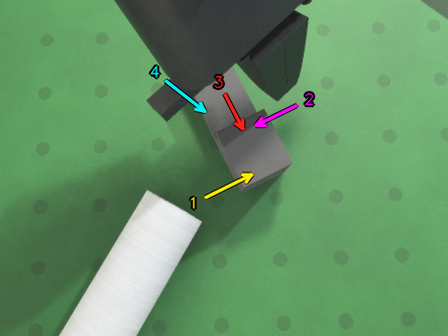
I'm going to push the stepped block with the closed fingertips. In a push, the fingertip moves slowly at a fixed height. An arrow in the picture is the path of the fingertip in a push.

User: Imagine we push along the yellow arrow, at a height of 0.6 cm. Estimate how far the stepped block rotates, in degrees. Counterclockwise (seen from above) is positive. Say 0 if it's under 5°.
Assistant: 16
